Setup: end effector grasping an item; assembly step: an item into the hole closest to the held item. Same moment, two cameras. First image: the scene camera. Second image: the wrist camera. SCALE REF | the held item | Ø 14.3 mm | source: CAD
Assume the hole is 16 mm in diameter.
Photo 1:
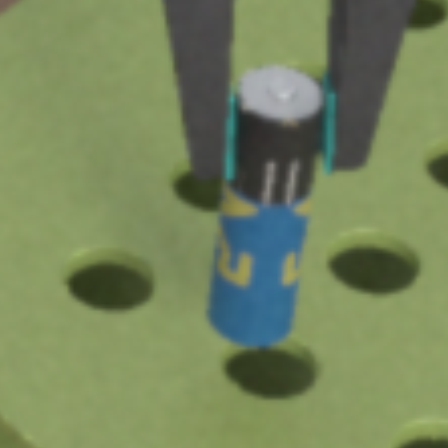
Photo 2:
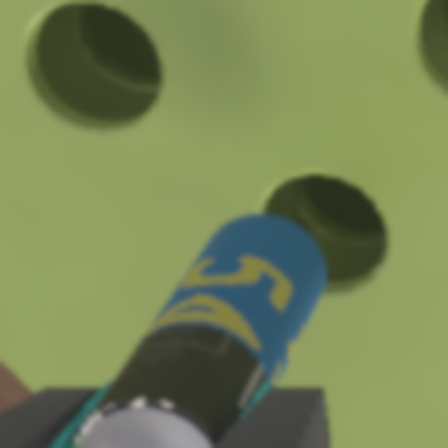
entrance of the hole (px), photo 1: [270, 363]
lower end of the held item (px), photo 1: [249, 318]
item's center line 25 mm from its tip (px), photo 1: [264, 208]
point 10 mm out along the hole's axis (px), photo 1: [273, 321]
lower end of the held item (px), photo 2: [265, 269]
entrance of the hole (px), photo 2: [321, 235]
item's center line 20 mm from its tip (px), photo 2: [224, 338]
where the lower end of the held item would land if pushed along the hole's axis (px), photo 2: [287, 236]
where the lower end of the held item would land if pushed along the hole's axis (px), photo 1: [245, 364]

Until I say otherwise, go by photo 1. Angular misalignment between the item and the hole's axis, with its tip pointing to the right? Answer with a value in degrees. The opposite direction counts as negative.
-2

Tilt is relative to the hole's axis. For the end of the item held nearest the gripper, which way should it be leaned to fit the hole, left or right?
left

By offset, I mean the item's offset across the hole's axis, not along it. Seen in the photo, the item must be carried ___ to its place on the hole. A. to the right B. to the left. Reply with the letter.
A

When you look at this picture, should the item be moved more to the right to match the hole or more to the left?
right
